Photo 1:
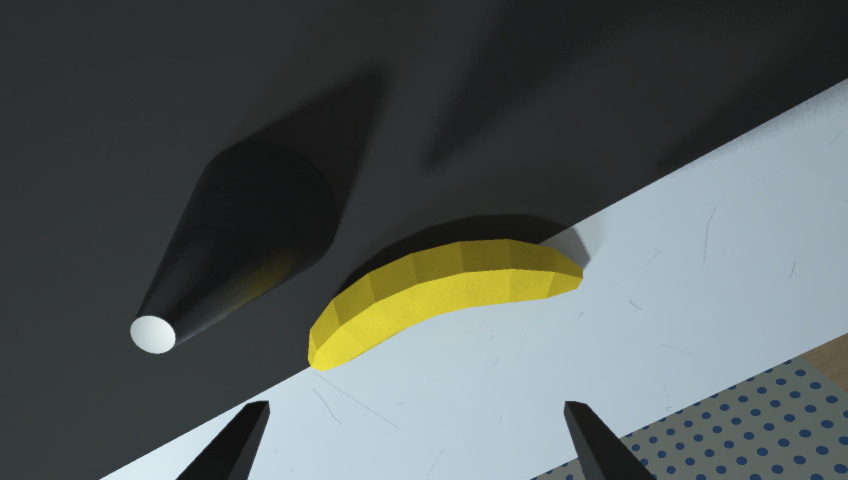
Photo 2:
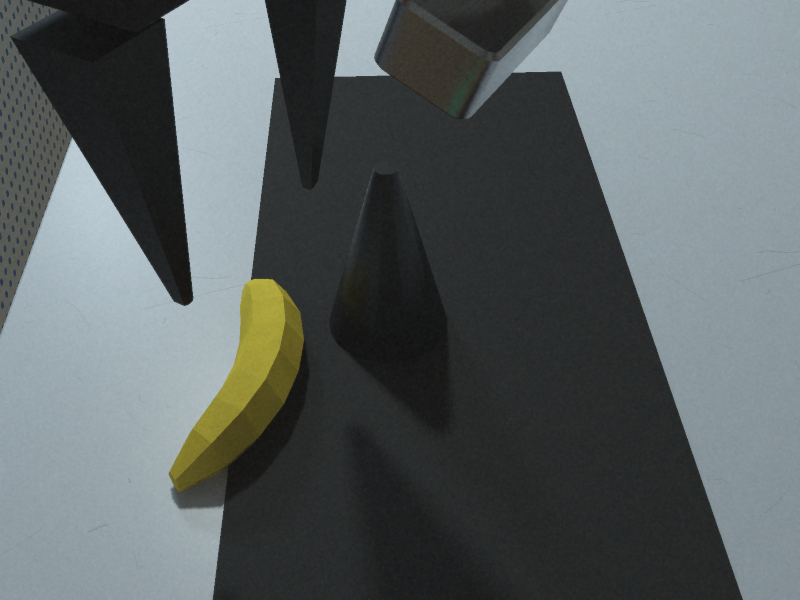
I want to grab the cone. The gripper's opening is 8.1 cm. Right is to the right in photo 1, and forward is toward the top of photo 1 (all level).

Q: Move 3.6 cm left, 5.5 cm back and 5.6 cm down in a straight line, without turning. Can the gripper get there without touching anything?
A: Yes.
